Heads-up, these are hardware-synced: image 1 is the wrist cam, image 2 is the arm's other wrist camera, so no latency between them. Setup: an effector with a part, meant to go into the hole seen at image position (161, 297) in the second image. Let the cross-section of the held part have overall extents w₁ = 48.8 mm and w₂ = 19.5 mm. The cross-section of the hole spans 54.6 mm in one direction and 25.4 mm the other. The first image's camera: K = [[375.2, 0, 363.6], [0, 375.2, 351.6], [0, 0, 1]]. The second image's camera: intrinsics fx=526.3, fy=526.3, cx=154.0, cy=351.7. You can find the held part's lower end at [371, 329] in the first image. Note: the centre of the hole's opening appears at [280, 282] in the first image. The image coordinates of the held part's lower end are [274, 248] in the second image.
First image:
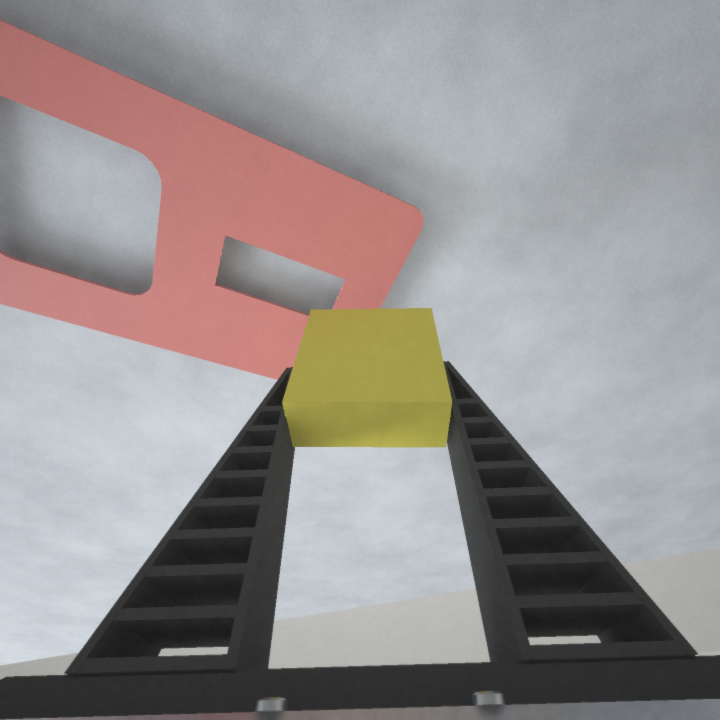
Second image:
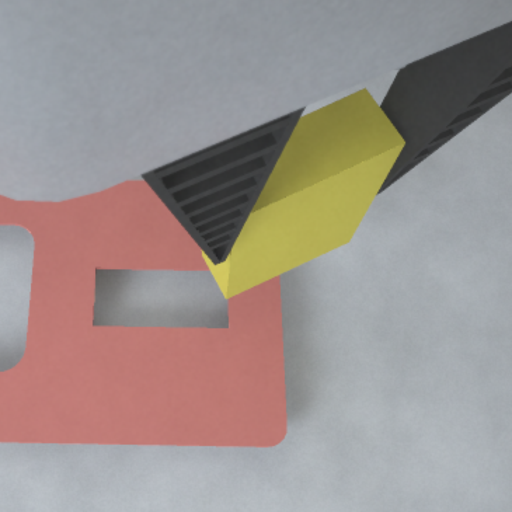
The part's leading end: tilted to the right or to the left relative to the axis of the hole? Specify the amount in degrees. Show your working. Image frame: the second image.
Leading end at [274, 248]
50 mm back along its center line: [299, 162]
If it were straight, that would be at [316, 163]
The difference has a component of 16.6 px to the left
At about 3.77 px/mm, that's 16.6 / 3.77 = 4.4 mm
Its tail end leans asin(4.4 / 50) = 5° that way, so its leading end points to the right
Final answer: Right, 5°
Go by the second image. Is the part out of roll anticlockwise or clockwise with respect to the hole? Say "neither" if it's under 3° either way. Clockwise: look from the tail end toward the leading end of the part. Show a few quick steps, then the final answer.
Across its leading end, its midline runs from [213, 276] to [335, 220]
Matched to the hole, that would run from [206, 250] to [344, 246]
So it's rolled about 26° anticlockwise
Final answer: Anticlockwise
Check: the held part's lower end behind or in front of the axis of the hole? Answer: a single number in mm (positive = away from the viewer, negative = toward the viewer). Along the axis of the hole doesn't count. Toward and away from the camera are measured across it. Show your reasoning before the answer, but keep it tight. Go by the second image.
The second image: leading end at [274, 248], hole at [161, 297]
The first image: leading end at [371, 329], hole at [280, 282]
Let g be the gap along the axis, d the offset away from the second image's camera, and s the offset to the right in the second image
s ≈ 36.8 mm
In the second image it looks 18.9 mm out along the axis: 0.36 g + 0.91 d - 0.22 s = 18.9
In the first image it looks 7.2 mm out along the axis: 0.49 g - 0.84 d + 0.25 s = 7.2
Solving: g = 27.9 mm, d = 18.6 mm
Final answer: 18.6
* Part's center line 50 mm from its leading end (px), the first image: [367, 415]
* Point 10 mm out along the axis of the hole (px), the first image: [277, 293]
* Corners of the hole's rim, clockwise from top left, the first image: [225, 235], [345, 279], [327, 322], [214, 285]
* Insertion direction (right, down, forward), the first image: [-0.04, -0.62, 0.78]
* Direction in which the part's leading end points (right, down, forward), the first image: [0.04, -0.59, 0.81]
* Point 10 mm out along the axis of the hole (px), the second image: [161, 287]
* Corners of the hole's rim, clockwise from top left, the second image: [95, 267], [227, 269], [229, 328], [92, 325]
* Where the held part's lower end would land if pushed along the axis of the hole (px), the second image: [259, 279]
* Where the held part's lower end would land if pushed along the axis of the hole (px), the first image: [368, 295]
